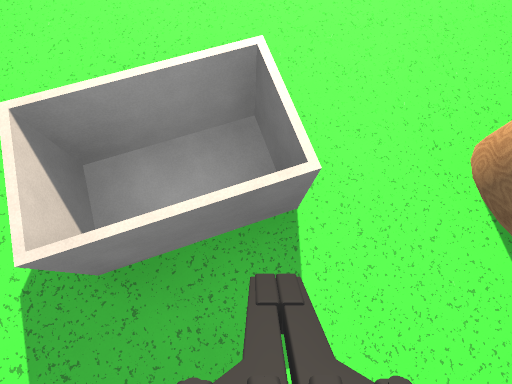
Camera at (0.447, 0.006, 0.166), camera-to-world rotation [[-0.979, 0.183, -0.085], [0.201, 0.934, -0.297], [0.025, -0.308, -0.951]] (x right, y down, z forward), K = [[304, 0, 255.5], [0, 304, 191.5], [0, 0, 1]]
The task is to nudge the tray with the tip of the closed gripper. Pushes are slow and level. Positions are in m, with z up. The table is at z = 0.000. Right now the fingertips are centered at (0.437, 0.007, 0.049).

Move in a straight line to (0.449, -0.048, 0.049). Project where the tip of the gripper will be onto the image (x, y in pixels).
(217, 159)

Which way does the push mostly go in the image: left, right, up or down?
up

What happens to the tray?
It slides, and turns counterclockwise by about 15° (seen from above).

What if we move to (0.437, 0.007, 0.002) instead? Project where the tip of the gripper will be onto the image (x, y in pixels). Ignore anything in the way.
(267, 288)
